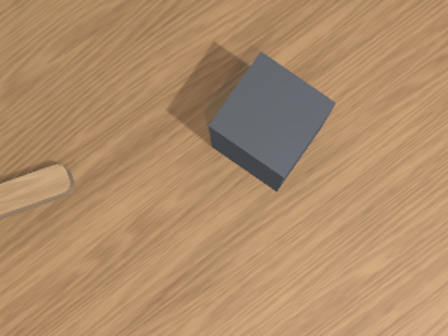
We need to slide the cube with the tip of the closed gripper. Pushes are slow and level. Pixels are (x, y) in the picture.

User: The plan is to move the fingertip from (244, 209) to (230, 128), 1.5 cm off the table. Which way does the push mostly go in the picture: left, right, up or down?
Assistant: up

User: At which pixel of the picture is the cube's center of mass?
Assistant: (269, 126)

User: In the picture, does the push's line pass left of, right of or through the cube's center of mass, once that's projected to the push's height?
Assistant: Left of it

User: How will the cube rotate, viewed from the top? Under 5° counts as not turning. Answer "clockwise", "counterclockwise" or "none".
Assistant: clockwise
